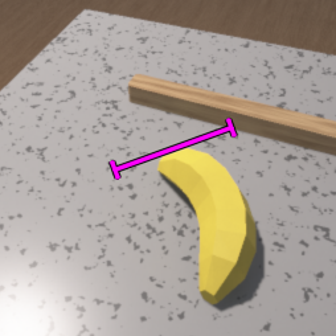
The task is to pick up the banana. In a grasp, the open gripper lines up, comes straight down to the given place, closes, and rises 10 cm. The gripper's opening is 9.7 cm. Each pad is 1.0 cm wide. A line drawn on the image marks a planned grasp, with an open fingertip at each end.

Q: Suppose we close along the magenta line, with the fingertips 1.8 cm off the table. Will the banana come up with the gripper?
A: No
